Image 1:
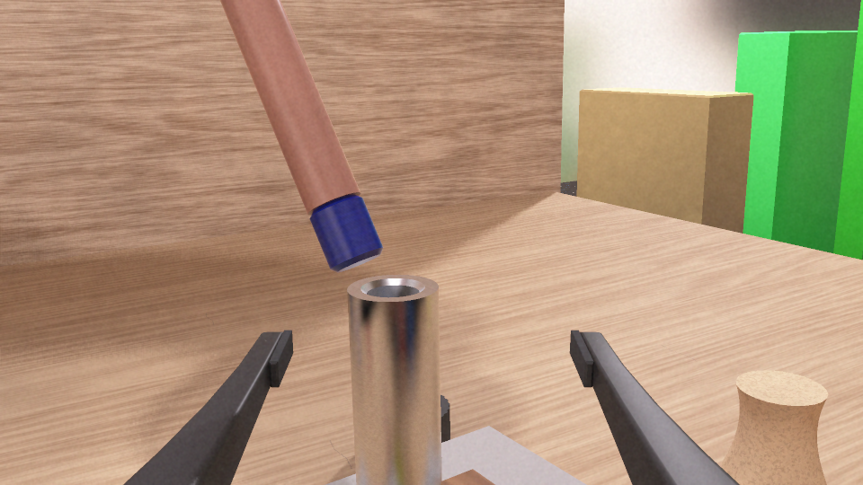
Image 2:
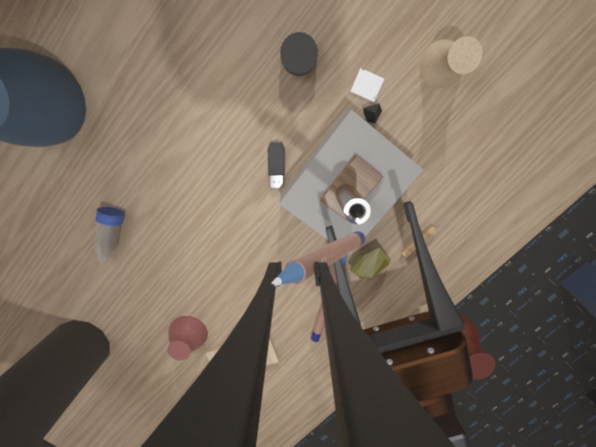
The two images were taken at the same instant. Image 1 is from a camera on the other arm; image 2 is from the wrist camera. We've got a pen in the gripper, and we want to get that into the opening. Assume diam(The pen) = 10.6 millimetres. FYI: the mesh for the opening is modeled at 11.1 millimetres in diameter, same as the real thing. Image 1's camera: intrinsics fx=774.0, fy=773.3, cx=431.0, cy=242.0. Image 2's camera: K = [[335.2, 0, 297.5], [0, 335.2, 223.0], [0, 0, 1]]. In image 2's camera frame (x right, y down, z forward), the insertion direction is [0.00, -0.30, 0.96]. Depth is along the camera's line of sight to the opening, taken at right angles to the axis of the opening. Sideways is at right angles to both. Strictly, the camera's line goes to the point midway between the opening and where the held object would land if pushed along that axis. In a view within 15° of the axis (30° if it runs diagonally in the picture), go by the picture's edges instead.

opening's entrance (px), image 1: (392, 287)
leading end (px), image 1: (359, 263)
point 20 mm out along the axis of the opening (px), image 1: (389, 193)
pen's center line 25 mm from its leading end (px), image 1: (308, 140)
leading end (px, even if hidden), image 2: (358, 238)
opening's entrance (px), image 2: (357, 211)
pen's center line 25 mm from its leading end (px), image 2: (347, 244)
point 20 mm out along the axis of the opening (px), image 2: (362, 219)
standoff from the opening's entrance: 10 mm
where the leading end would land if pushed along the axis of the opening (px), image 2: (356, 233)
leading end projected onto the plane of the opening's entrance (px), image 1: (361, 313)
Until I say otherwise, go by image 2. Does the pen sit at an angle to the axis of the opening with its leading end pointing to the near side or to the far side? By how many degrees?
22° to the far side
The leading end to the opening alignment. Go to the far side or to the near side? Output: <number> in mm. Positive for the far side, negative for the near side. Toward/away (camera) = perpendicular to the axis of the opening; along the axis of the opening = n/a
-15
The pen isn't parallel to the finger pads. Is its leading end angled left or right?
right
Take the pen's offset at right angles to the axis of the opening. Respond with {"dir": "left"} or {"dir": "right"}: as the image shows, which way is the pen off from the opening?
{"dir": "left"}
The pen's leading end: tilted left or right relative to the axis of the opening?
right
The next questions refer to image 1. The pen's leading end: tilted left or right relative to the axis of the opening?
right
